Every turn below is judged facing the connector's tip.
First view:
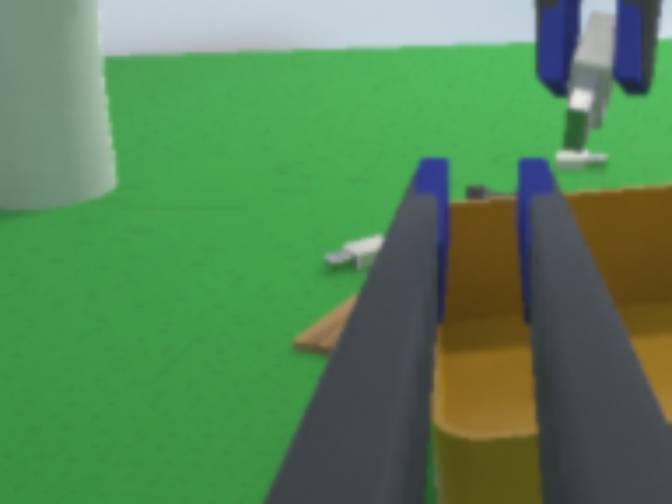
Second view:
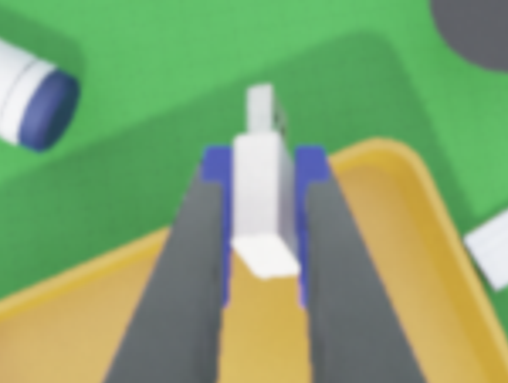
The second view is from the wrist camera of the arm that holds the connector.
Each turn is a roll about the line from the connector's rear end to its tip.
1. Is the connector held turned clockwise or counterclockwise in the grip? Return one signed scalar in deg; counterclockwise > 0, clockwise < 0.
-16
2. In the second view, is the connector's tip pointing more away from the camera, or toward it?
Away
